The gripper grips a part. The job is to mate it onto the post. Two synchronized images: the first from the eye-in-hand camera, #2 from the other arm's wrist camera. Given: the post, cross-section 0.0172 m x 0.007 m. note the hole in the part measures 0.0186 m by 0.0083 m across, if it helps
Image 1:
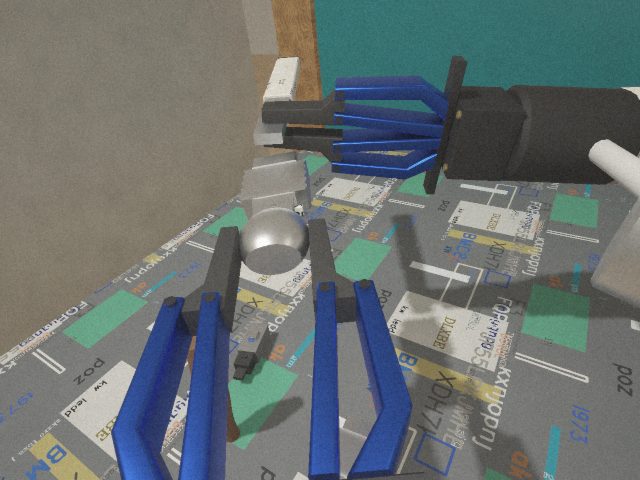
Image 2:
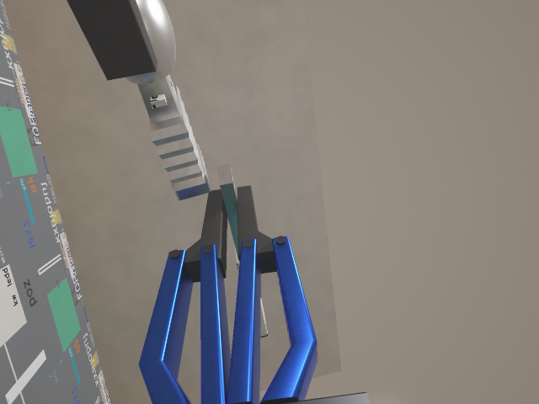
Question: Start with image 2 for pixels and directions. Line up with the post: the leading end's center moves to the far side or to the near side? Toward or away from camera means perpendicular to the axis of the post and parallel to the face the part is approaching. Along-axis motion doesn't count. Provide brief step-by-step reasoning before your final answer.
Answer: Image 2: leading end at (191, 179), post at (225, 174)
Image 1: leading end at (277, 166), post at (268, 139)
Let g be the gap along the axis, d the offset away from image 2's camera, and s the offset to the right in image 2
s ≈ -17.0 mm
In image 2 it looks 0.9 mm out along the axis: 0.81 g + 0.58 d + 0.04 s = 0.9
In image 1 it looks 9.8 mm across the axis (right is positive): -0.87 d - 0.49 s = 9.8
Solving: g = 3.2 mm, d = -1.7 mm
So: far side

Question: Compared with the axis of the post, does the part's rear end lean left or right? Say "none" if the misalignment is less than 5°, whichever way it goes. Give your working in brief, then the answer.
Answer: Leading end at (191, 179)
50 mm back along its center line: (157, 86)
If it were straight, that would be at (160, 82)
The difference has a component of 4.4 px left
At about 2.56 px/mm, that's 4.4 / 2.56 = 1.7 mm
Its rear end leans asin(1.7 / 50) = 2° that way, so its leading end points right
So: none

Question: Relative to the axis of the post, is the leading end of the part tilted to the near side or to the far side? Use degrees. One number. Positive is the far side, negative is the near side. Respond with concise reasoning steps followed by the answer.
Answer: If it were straight, the part would be seen about 55° from end-on
It's seen about 51° from end-on
Its rear end leans 55 - 51 = 4° to the near side, so its leading end points to the far side
So: 4

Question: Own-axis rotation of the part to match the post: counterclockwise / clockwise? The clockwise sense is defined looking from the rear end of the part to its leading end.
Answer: clockwise

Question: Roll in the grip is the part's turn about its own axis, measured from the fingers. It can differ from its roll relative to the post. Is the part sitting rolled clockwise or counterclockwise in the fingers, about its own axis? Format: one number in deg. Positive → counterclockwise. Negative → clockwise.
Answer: 6
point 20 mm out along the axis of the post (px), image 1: (263, 154)
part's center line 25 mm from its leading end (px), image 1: (276, 188)
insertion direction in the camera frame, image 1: [0.01, -0.63, 0.78]
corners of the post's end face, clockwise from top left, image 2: (217, 166), (230, 163), (233, 182), (219, 185)
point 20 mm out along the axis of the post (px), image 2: (217, 141)
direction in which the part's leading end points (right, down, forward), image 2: [0.11, 0.68, 0.72]
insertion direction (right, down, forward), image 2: [0.09, 0.74, 0.67]
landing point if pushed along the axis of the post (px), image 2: (193, 184)
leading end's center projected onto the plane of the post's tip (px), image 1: (278, 163)
